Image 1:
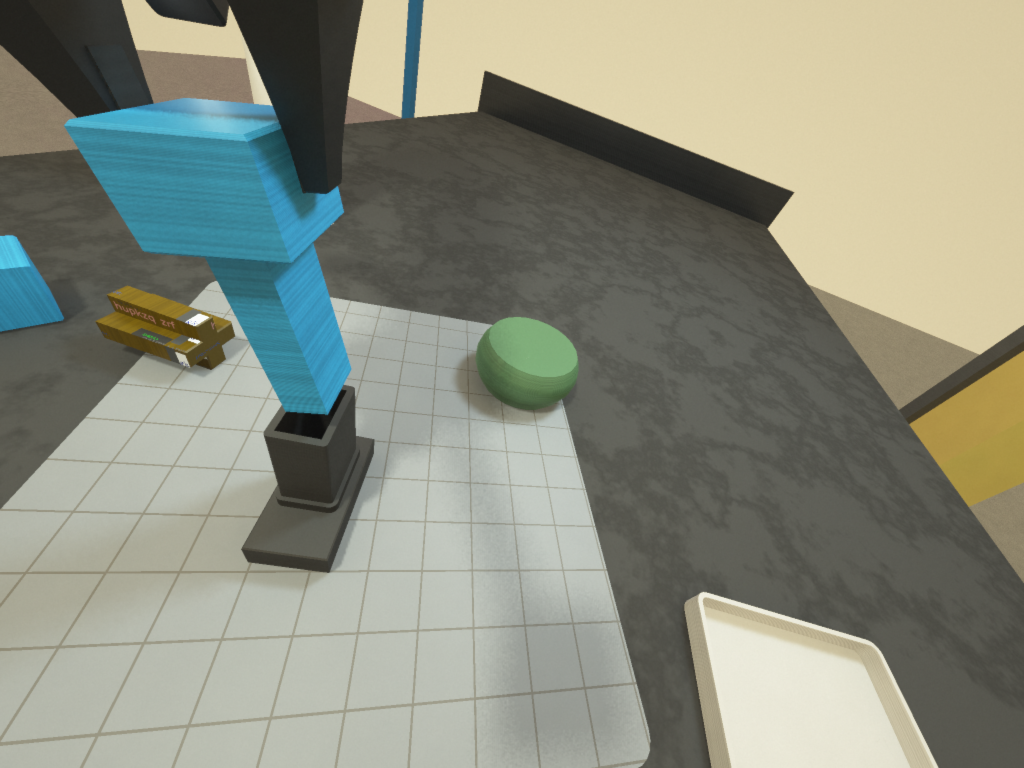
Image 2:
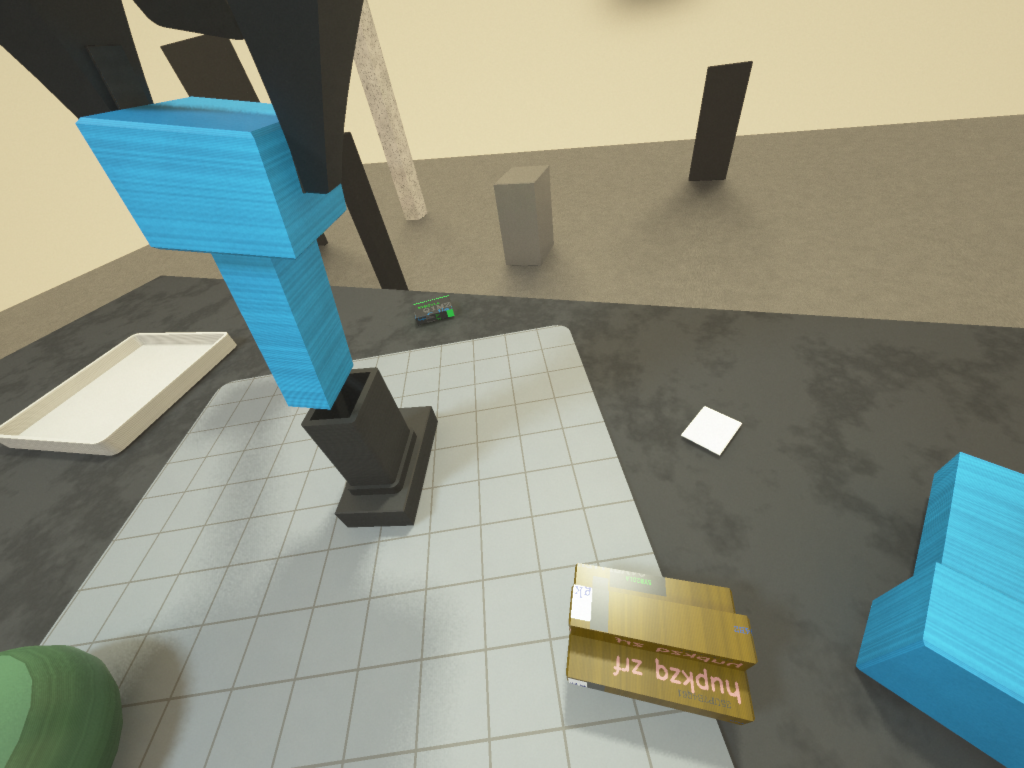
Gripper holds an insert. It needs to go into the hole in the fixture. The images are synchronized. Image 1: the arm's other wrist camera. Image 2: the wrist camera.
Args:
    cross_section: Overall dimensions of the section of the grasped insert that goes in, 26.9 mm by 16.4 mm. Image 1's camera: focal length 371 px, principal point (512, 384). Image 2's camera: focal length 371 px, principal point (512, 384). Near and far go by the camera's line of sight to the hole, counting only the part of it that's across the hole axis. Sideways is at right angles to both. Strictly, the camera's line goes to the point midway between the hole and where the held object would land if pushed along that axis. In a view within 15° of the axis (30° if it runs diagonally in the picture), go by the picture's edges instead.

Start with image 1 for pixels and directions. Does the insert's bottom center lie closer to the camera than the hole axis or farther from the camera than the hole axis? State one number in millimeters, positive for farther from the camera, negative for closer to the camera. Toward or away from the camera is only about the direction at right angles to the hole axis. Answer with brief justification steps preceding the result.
Image 1: bottom at (320, 388), hole at (313, 409)
Image 2: bottom at (323, 384), hole at (341, 394)
Let g be the gap along the axis, d the offset away from image 1's camera, and s the offset to the right in image 1
s ≈ 3.6 mm
In image 1 it looks 7.9 mm out along the axis: 0.66 g + 0.75 d - 0.01 s = 7.9
In image 2 it looks 7.4 mm out along the axis: 0.81 g - 0.57 d + 0.14 s = 7.4
Solving: g = 9.9 mm, d = 1.9 mm
So: 1.9
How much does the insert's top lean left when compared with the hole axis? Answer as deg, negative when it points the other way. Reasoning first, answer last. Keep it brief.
Bottom at (320, 388)
50 mm back along its center line: (276, 278)
If it were straight, that would be at (309, 283)
The difference has a component of 32.9 px left
At about 3.54 px/mm, that's 32.9 / 3.54 = 9.3 mm
Its top leans asin(9.3 / 50) = 11° that way, so its bottom points right
So: 11
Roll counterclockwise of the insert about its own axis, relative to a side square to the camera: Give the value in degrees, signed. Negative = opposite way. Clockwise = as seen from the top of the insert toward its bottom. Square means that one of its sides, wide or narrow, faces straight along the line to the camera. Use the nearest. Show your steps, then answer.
Across its bottom, its midline runs from (300, 387) to (340, 390)
Square to the camera, that would run from (299, 395) to (341, 382)
So it's rolled about 35° clockwise
So: -35
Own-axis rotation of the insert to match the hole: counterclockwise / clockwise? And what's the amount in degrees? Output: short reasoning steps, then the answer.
Across its bottom, its midline runs from (300, 387) to (340, 390)
Matched to the hole, that would run from (300, 387) to (340, 390)
So it's rolled about 0°
So: 0°
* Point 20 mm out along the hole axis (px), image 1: (308, 375)
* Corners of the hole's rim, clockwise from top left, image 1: (305, 381), (347, 390), (321, 439), (273, 430)
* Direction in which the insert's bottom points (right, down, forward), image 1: [-0.07, 0.72, 0.69]
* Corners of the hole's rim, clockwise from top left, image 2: (335, 374), (370, 371), (349, 417), (309, 420)
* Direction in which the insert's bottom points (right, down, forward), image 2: [-0.07, 0.72, 0.69]
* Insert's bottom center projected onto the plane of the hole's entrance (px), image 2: (333, 400)
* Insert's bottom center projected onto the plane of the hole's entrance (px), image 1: (322, 404)
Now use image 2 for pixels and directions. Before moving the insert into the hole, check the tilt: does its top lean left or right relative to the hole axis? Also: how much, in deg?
Right, 9°
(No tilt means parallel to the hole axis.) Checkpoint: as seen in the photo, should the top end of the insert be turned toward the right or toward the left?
left
